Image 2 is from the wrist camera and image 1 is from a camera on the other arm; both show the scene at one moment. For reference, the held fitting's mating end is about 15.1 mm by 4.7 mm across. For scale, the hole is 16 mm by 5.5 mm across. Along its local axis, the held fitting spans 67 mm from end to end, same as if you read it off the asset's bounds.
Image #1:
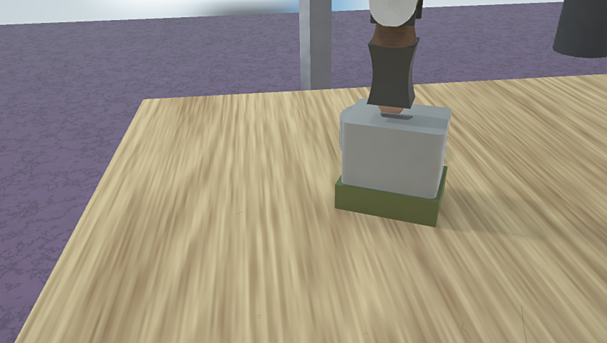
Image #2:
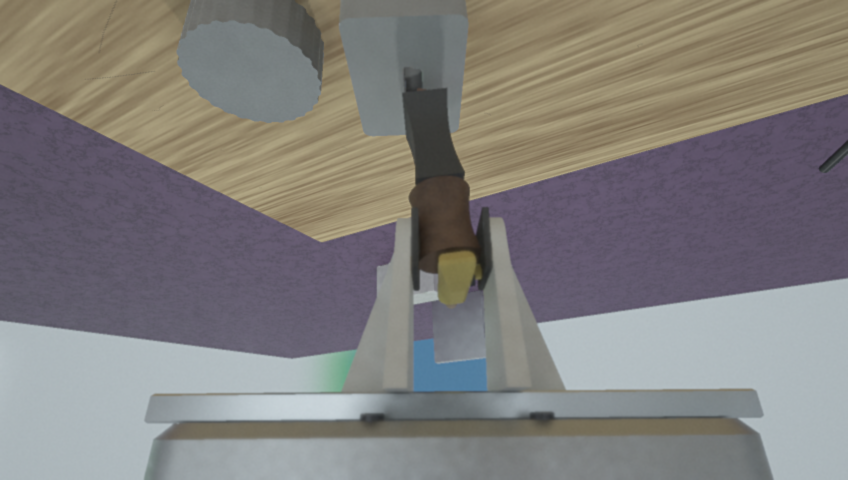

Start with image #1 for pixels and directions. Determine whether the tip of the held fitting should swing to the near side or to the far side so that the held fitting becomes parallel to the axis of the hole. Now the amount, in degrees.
5 deg to the near side
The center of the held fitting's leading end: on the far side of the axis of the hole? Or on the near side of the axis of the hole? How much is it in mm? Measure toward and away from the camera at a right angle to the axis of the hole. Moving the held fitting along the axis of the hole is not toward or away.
2.2 mm to the near side
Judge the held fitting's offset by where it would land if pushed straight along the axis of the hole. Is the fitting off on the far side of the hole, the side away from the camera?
No
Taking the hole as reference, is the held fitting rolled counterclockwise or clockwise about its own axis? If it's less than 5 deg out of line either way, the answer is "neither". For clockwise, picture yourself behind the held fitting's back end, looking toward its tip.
neither
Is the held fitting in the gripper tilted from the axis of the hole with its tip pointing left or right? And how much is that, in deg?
1 deg right
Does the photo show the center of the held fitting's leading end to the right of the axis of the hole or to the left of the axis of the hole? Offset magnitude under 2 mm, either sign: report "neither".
Left
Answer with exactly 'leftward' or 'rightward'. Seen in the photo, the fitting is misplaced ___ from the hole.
leftward
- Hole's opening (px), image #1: [395, 116]
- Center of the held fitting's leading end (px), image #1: [390, 111]
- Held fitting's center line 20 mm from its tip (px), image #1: [392, 73]
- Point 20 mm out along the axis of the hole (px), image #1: [399, 77]
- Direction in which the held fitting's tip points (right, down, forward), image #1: [0.06, 0.83, 0.56]
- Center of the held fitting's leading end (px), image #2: [422, 99]
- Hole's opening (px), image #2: [413, 87]
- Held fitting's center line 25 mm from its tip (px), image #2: [433, 164]
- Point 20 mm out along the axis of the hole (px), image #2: [416, 137]
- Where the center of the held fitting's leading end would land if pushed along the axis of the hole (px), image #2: [422, 92]
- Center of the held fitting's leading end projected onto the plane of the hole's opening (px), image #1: [390, 117]
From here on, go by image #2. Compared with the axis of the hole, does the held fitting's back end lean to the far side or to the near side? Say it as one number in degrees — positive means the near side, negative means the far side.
0
